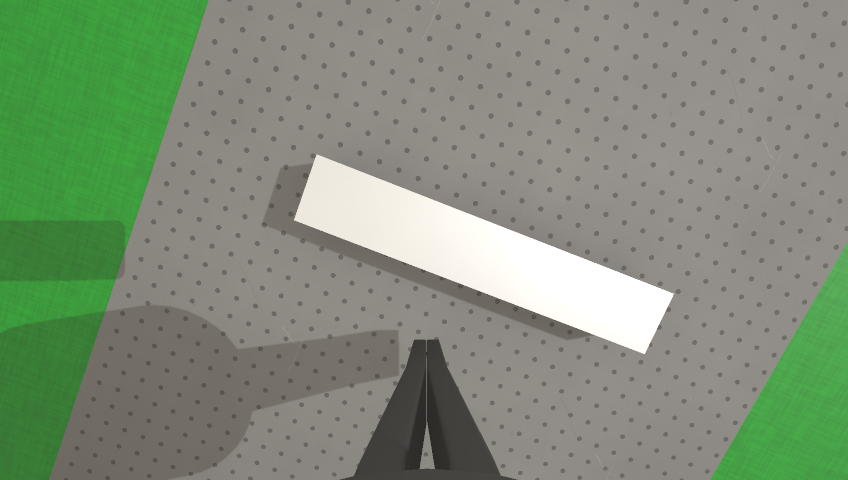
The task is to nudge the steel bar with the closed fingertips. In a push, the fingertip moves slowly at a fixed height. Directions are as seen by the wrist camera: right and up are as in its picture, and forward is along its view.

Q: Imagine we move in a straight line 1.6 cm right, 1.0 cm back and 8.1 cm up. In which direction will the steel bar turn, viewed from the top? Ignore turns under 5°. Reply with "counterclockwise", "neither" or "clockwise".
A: clockwise

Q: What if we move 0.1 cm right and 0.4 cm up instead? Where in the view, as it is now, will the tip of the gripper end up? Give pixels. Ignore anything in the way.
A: [428, 356]

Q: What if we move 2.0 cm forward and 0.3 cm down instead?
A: [426, 358]

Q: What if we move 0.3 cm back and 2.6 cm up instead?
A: [426, 304]

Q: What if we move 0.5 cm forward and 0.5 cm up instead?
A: [426, 350]
